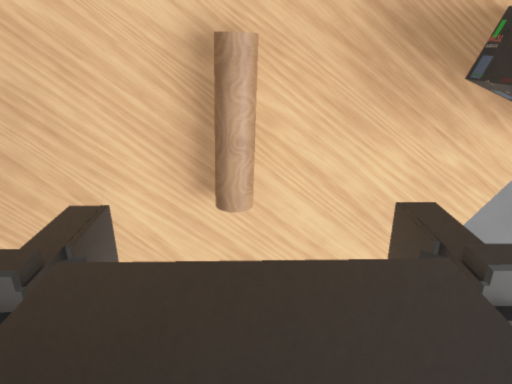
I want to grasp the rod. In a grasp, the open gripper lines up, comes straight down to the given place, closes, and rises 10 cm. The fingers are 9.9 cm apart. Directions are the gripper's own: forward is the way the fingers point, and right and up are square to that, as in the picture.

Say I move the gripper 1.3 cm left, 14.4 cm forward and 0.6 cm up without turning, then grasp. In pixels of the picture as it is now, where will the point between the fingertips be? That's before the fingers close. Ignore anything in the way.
(234, 131)

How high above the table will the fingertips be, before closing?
2.9 cm

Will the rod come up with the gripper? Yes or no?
No

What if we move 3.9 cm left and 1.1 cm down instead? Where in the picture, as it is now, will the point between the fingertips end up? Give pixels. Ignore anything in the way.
(148, 259)

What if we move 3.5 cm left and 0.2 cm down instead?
(156, 237)

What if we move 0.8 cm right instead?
(275, 231)

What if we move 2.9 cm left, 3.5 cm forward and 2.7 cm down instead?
(191, 248)
